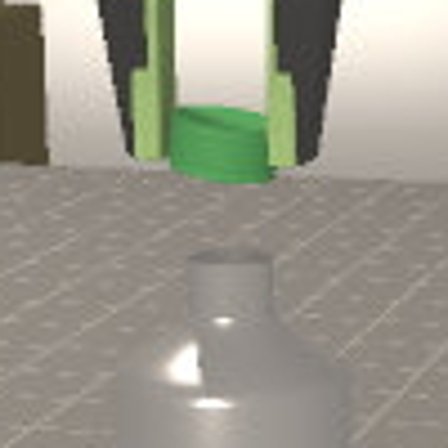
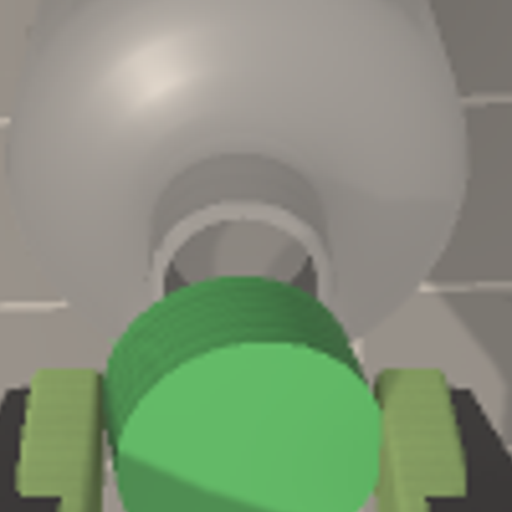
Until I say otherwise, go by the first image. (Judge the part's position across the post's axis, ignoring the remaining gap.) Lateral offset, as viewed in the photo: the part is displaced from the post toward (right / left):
Left

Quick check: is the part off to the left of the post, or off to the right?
It's off to the left.

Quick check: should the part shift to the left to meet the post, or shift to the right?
It should shift to the right.

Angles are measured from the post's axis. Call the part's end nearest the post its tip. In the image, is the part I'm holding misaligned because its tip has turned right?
No

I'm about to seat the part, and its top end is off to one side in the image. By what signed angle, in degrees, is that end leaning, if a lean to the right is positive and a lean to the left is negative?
8°

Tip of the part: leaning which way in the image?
Left
